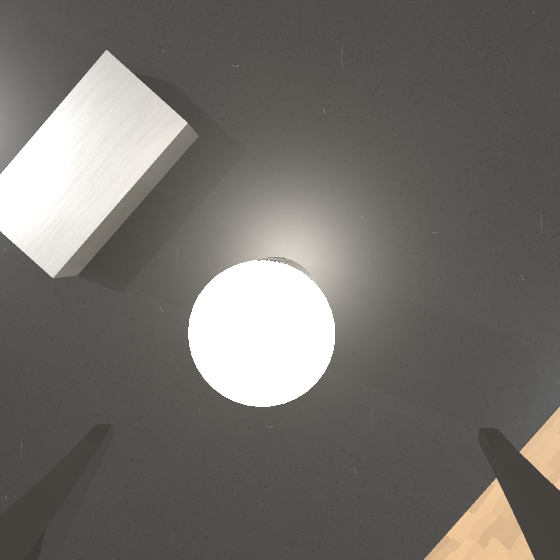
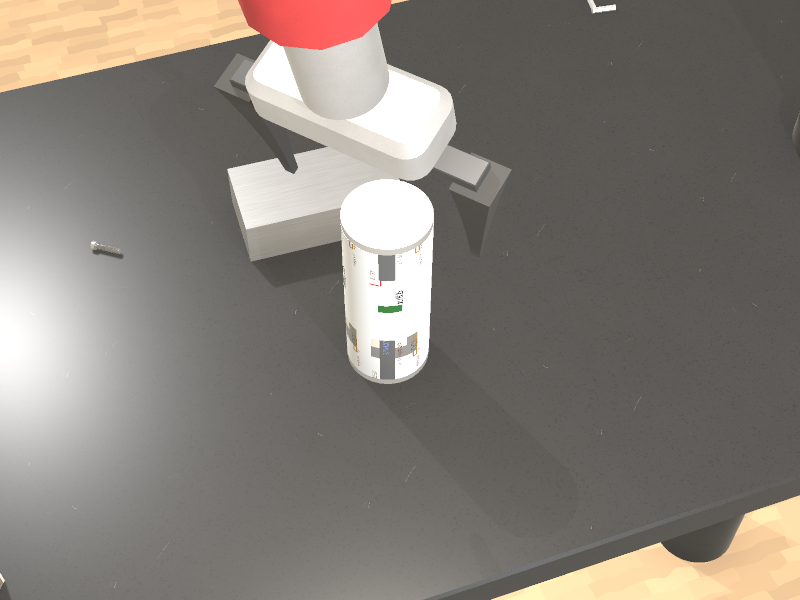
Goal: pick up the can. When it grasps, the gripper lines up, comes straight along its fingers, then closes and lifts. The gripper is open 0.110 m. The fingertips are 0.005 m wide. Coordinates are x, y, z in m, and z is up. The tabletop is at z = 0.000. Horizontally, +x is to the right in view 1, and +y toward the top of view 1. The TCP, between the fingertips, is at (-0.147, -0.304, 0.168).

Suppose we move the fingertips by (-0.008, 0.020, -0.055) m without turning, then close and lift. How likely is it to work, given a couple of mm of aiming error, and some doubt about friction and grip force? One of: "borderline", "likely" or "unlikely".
likely

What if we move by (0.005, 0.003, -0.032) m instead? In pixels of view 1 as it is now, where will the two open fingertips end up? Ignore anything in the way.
(156, 392) and (464, 395)

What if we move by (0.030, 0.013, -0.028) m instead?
(225, 368) and (541, 371)

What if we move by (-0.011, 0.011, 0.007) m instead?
(67, 399) and (447, 402)

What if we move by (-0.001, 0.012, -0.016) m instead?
(126, 377) and (459, 380)

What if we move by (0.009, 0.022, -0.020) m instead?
(158, 346) and (486, 348)

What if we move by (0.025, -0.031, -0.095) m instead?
(232, 431) and (465, 433)

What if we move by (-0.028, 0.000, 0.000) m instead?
(23, 429) and (384, 432)
